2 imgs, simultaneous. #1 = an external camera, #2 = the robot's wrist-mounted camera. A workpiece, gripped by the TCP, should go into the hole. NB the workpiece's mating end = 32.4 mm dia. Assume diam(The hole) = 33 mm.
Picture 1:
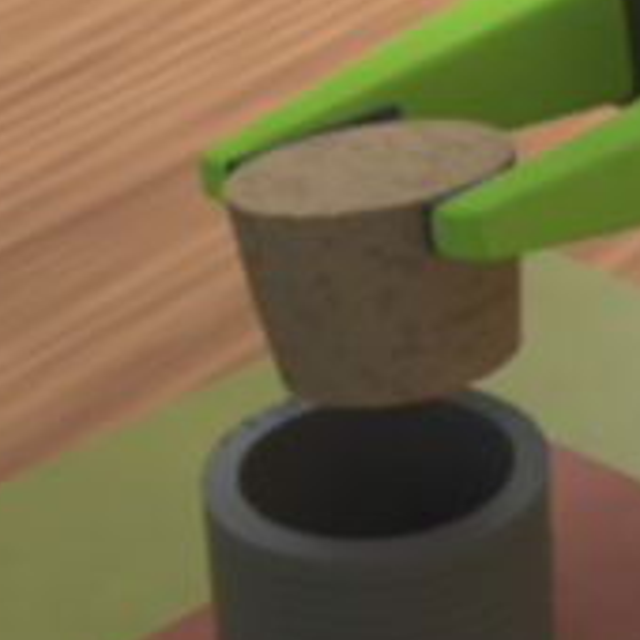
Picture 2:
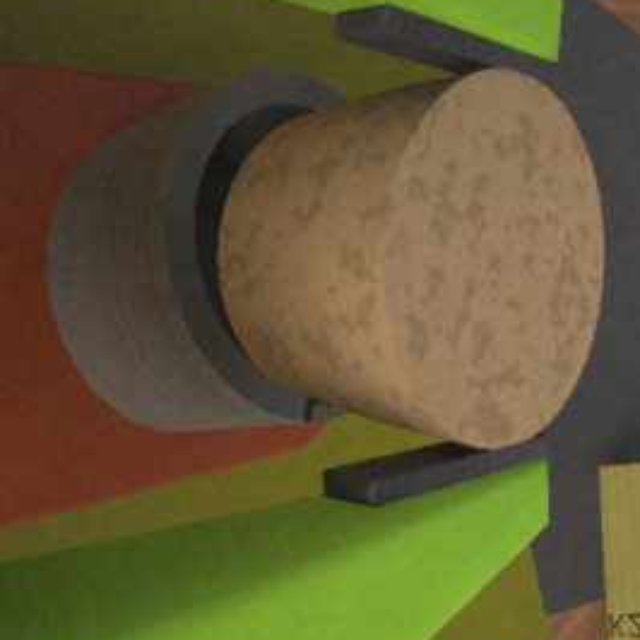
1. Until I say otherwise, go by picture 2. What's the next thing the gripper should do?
Tilt the workpiece's back end 10° up in the image, pivoting on its leading end. Move the workpiece 1.8 mm up in the image and 7.5 mm away from the camera. Then push it straight in.
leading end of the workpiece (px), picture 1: (402, 357)
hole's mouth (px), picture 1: (378, 464)
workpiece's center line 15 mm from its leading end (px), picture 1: (382, 241)
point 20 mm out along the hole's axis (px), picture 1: (369, 317)
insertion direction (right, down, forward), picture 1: [-0.04, 0.91, 0.41]
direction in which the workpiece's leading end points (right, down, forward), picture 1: [0.09, 0.95, 0.31]
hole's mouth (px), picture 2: (304, 242)
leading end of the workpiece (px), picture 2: (324, 254)
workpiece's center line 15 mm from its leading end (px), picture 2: (430, 256)
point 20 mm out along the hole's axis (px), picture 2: (429, 212)
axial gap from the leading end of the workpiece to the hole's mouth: 10.6 mm
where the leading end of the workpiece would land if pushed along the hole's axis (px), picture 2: (261, 268)
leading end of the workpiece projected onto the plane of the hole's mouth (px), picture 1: (406, 432)
